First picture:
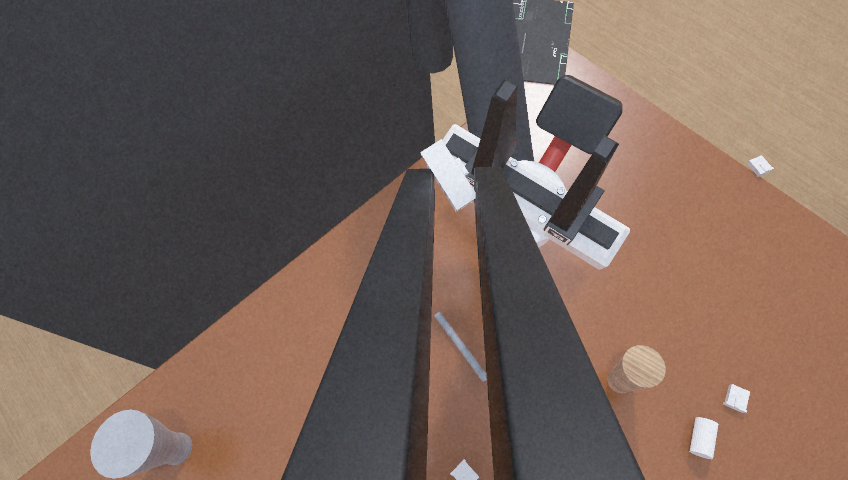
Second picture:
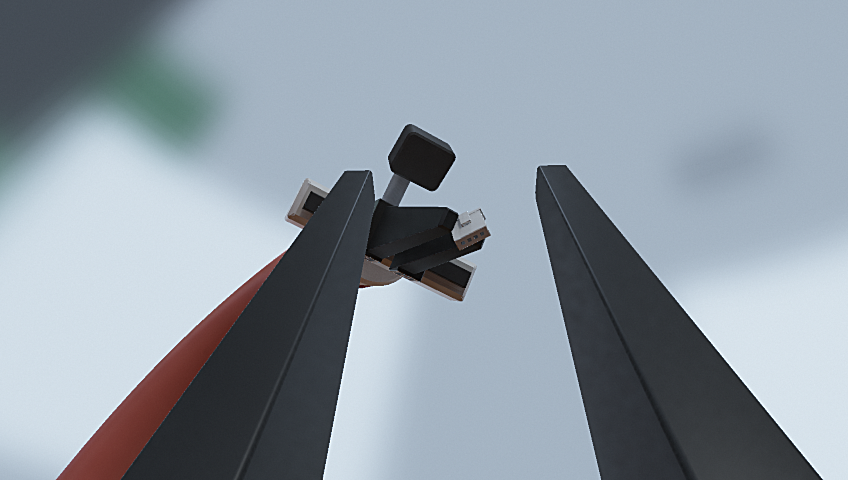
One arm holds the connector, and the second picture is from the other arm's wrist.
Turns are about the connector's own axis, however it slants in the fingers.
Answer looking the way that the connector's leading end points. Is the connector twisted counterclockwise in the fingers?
yes
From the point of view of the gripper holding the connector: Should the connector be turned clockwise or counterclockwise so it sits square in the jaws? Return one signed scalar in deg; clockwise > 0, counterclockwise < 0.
31
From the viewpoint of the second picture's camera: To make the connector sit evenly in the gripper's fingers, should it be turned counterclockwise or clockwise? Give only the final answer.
counterclockwise
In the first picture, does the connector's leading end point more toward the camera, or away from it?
away
